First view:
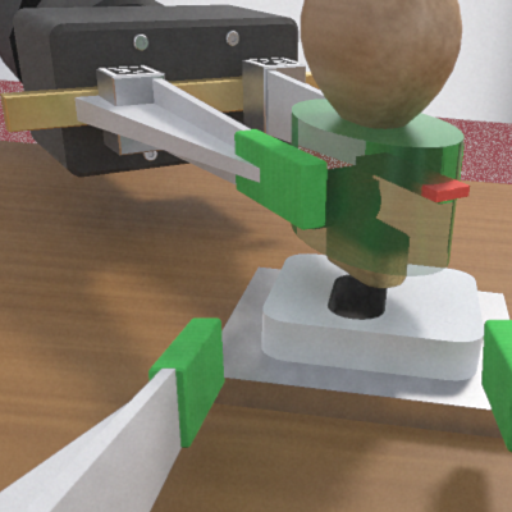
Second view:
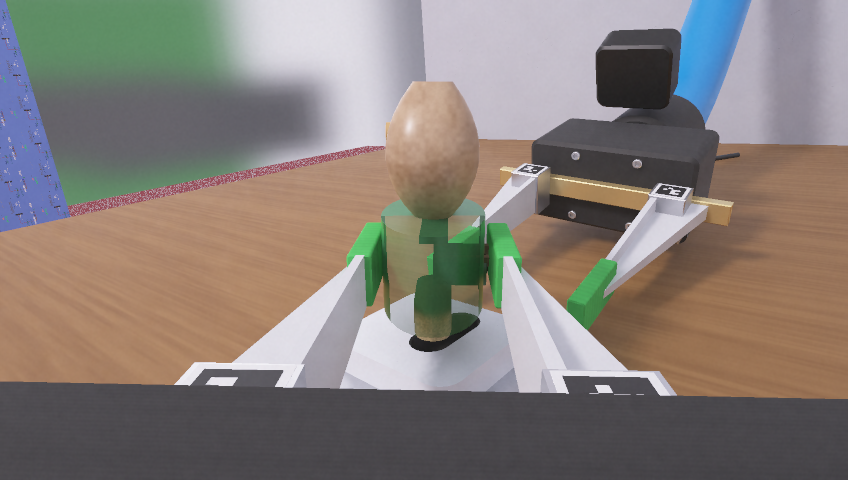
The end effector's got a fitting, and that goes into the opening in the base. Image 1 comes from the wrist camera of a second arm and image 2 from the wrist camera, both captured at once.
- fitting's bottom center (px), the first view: (364, 268)
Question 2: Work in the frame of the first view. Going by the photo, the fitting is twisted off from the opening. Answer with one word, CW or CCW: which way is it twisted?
CCW
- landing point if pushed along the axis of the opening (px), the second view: (434, 336)
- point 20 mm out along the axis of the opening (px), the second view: (442, 278)
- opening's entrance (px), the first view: (358, 295)
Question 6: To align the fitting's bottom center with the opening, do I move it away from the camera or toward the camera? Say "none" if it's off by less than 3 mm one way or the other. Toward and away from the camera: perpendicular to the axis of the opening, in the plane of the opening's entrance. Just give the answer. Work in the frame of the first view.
toward
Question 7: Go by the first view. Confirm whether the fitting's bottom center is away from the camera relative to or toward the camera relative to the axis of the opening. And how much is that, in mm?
5.4 mm away
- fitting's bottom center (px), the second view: (433, 321)
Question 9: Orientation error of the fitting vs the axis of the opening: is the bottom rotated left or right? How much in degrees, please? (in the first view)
2 degrees right
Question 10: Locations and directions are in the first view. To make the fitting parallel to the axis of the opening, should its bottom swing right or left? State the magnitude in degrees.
2 degrees left
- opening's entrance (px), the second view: (445, 330)
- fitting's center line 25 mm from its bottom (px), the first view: (369, 177)
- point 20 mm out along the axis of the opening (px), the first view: (365, 222)
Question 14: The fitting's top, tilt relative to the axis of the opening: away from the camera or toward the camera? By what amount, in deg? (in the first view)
3 degrees toward
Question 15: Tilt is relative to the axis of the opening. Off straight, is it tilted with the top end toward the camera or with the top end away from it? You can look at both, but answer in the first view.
Top toward
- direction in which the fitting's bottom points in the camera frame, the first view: [-0.03, 0.87, 0.48]
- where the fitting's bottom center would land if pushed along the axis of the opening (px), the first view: (362, 288)
